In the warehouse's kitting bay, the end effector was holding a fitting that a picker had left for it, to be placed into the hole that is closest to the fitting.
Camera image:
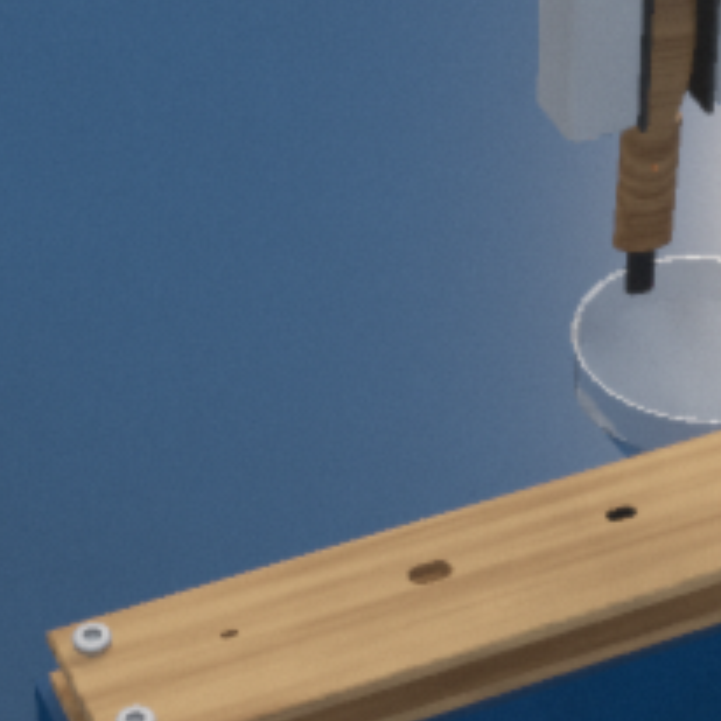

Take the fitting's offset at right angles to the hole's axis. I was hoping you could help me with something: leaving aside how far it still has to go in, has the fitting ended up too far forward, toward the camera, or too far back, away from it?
back
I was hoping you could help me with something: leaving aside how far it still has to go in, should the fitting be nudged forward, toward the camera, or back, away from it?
forward
